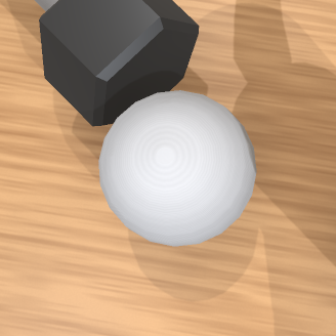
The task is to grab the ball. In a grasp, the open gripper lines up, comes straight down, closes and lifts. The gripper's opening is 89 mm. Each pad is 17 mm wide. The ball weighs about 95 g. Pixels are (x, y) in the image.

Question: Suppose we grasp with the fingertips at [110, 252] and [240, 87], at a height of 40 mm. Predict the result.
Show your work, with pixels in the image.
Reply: Way in: clear.
The fingers overlap it by 27 mm from their tips.
Width at the pads: 65 mm
Once gripped, the pads press on it about 10° from head-on.
Weight: about 95 g
Center of mass: [180, 168], 1 mm horizontally from the middle of where it's gripped
The pads can hold that.
Answer: It's held firmly, and lifts cleanly.
